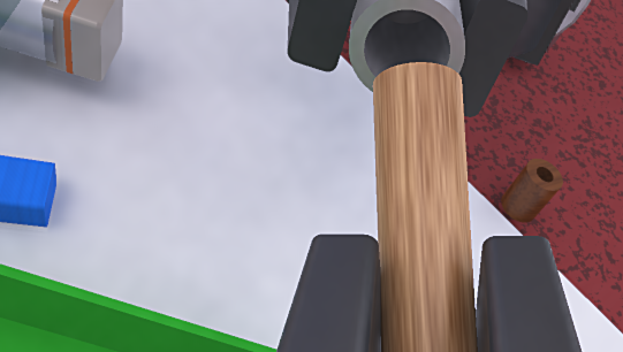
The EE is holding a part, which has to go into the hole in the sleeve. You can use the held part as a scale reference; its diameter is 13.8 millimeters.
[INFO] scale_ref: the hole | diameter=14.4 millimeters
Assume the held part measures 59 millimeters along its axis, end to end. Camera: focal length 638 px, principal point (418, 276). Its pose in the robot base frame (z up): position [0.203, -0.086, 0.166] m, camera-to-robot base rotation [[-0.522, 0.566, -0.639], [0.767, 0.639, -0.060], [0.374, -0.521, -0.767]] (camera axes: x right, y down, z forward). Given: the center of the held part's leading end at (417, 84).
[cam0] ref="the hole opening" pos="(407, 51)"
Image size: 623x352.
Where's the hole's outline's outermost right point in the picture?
(450, 50)
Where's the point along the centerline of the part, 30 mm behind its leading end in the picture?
(426, 274)
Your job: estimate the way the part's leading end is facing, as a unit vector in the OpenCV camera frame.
[-0.04, -0.98, 0.18]
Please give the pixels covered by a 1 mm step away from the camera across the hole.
5.6
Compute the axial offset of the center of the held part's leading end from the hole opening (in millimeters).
10.9 mm
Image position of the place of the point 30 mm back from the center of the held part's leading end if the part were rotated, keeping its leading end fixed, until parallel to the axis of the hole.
(421, 214)
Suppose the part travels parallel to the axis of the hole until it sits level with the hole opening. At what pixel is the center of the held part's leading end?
(416, 49)
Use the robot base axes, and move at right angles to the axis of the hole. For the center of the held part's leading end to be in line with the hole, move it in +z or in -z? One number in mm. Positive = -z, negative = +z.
0.9
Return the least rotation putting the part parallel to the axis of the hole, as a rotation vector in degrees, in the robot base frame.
[17, -24, -13]
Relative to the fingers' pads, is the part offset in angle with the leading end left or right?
left
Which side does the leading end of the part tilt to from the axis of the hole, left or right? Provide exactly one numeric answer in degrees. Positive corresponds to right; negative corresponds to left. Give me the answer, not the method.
-1
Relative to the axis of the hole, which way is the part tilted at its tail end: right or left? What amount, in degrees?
right, 1 deg
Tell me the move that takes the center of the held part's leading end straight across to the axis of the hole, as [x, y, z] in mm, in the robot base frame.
[0.8, -1.0, -0.9]
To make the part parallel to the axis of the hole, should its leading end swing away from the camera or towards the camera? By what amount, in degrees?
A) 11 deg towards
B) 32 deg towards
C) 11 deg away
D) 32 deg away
D
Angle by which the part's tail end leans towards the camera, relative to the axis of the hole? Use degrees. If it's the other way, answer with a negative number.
-32
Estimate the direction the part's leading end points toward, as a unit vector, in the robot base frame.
[-0.65, -0.67, 0.36]
